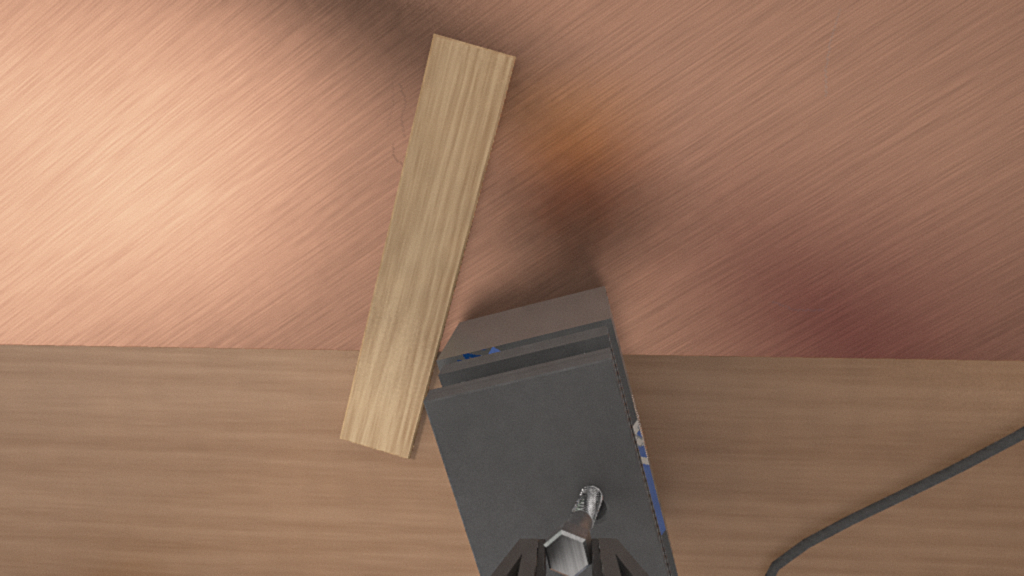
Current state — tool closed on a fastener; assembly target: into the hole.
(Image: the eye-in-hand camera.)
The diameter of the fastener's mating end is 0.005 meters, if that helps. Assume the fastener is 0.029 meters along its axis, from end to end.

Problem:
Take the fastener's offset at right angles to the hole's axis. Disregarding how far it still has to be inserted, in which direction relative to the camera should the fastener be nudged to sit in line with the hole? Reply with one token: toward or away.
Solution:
away

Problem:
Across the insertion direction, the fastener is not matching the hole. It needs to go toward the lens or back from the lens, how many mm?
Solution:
Back from the lens, 4 mm.

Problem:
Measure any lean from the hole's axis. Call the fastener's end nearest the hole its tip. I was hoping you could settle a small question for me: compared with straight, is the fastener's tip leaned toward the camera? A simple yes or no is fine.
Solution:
No

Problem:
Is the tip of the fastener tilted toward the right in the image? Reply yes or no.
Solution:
yes
